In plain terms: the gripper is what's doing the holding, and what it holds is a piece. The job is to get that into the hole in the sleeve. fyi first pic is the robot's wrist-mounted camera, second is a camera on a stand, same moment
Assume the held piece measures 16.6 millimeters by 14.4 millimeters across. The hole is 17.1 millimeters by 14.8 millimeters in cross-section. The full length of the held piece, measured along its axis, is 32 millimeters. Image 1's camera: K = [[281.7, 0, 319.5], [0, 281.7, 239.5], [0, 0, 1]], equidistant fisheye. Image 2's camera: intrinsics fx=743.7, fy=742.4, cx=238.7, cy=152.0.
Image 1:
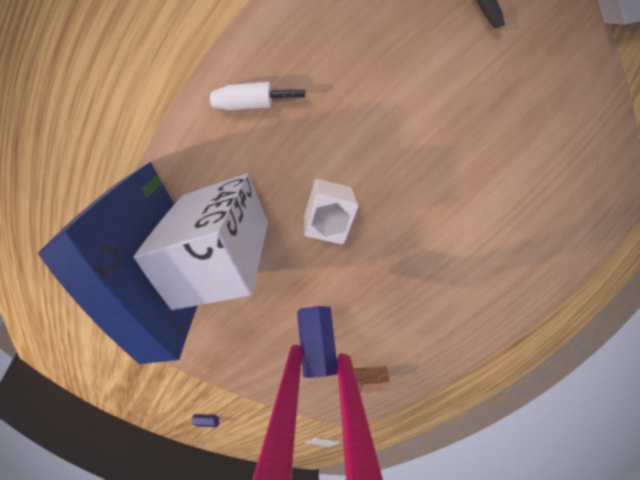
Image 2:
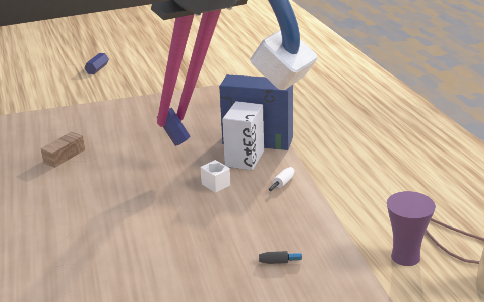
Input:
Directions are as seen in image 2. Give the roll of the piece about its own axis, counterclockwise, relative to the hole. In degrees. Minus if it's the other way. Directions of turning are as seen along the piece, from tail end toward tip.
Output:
2.0
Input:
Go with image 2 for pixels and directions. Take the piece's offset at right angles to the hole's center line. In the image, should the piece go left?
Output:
No
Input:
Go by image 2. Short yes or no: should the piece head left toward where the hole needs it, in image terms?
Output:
No
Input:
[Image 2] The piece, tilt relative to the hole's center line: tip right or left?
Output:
Right
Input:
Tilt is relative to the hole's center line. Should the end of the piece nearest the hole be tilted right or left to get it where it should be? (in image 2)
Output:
left
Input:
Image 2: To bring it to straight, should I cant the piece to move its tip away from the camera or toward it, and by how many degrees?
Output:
Tip away from the camera, 18.4°
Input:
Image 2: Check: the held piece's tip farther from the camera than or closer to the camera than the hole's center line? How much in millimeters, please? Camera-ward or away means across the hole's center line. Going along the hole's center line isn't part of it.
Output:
31 mm farther
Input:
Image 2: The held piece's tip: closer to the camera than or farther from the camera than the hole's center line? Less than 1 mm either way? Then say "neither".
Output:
Farther
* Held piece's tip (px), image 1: [313, 309]
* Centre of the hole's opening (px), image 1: [330, 221]
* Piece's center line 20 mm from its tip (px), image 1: [317, 351]
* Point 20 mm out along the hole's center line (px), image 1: [335, 248]
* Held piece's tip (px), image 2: [182, 141]
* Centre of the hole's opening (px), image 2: [214, 167]
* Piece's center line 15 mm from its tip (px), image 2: [174, 127]
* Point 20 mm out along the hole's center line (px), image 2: [213, 147]
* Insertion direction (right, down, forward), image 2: [0.04, 0.86, 0.50]
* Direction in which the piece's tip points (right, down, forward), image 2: [0.52, 0.83, 0.21]
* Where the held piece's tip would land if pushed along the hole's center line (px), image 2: [183, 152]
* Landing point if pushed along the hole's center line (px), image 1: [312, 292]
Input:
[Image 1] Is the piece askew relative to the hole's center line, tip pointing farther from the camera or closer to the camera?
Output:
Closer
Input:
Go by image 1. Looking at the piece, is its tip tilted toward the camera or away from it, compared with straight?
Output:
toward
